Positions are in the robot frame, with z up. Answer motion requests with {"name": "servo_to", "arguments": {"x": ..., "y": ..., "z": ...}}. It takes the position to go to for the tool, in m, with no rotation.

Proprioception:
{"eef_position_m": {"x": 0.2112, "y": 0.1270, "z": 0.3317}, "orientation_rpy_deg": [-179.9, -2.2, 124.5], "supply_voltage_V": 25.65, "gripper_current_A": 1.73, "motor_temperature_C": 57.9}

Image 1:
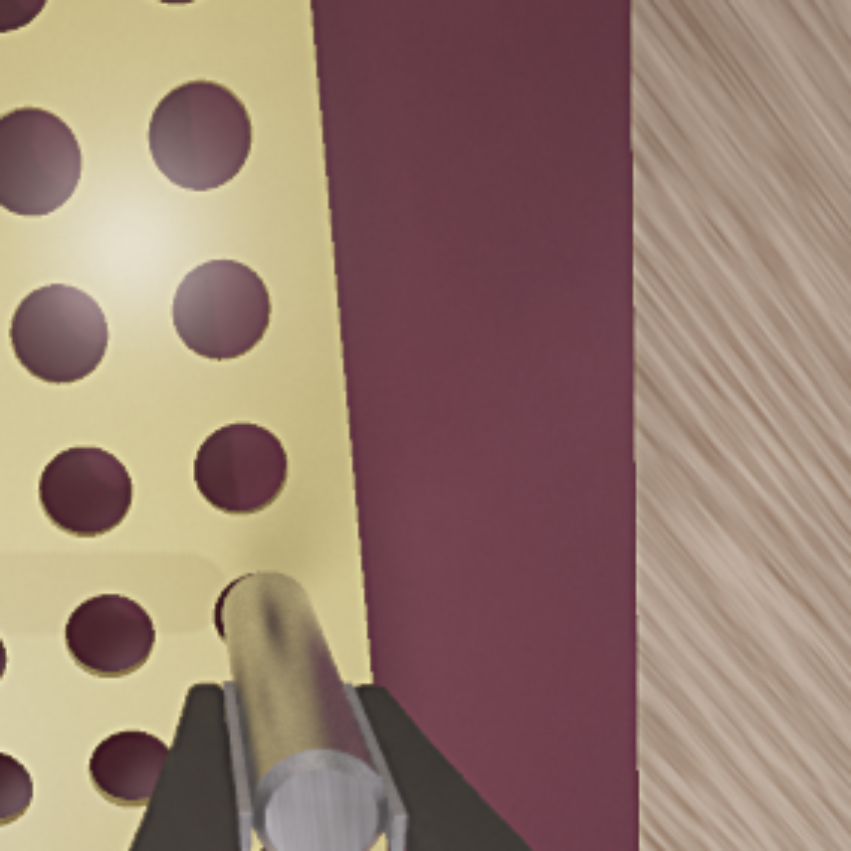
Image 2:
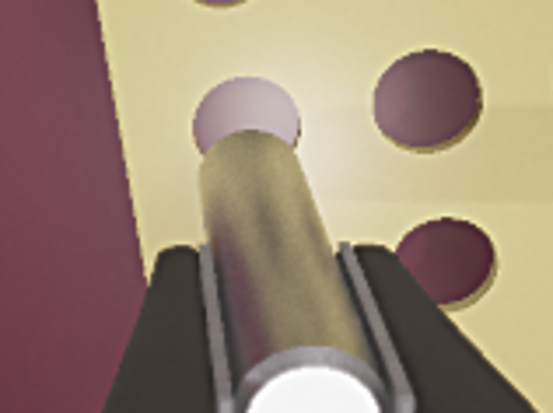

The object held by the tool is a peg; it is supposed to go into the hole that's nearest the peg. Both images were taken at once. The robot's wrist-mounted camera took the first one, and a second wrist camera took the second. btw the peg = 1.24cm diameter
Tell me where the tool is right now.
{"x": 0.2112, "y": 0.1270, "z": 0.3317}
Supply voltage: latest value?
25.65 V
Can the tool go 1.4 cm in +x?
{"name": "servo_to", "arguments": {"x": 0.2252, "y": 0.1270, "z": 0.3317}}
